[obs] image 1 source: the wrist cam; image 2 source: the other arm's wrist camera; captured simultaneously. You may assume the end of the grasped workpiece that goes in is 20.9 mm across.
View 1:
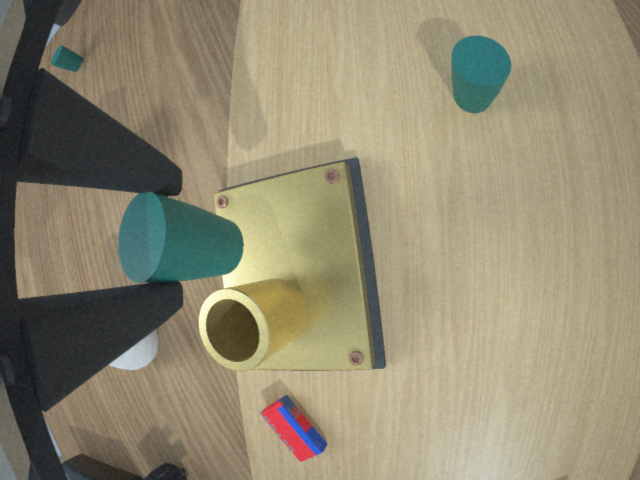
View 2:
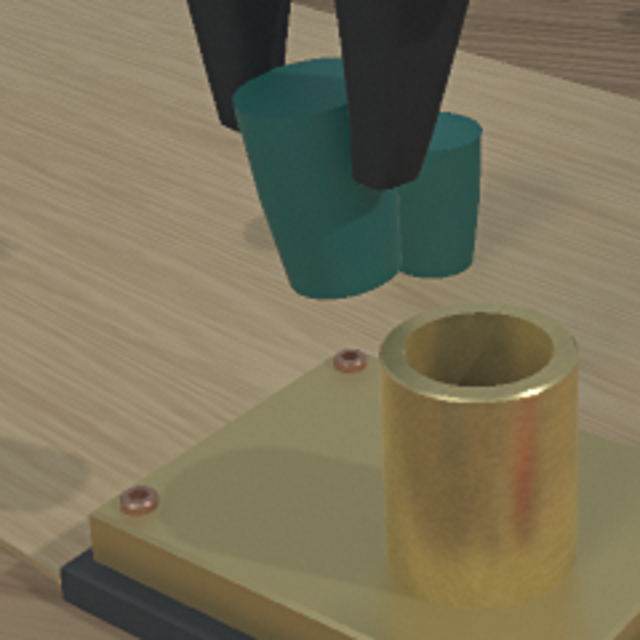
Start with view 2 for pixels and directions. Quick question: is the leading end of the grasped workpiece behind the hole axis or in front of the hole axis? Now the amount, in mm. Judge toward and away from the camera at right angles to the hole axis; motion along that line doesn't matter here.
19.5 mm behind
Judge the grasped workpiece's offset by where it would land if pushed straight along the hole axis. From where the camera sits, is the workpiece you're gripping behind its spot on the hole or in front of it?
Behind
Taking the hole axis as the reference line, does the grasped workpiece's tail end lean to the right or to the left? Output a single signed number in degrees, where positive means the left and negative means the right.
8
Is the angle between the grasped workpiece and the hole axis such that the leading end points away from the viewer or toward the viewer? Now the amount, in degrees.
1 degree away
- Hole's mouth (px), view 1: [231, 331]
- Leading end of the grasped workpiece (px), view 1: [222, 247]
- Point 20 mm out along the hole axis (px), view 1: [191, 347]
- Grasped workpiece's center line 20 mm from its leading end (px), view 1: [172, 240]
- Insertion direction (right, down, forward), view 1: [0.30, 0.01, 0.95]
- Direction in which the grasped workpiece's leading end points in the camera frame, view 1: [0.41, 0.10, 0.91]
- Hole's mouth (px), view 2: [478, 348]
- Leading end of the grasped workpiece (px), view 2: [345, 270]
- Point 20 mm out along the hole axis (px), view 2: [476, 220]
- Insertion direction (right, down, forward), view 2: [0.01, 0.94, 0.34]
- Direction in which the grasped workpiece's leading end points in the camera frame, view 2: [0.15, 0.92, 0.36]
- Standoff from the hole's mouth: 3.3 mm
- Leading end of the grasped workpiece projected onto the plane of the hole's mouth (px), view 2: [346, 290]
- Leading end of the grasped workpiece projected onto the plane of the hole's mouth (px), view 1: [228, 247]
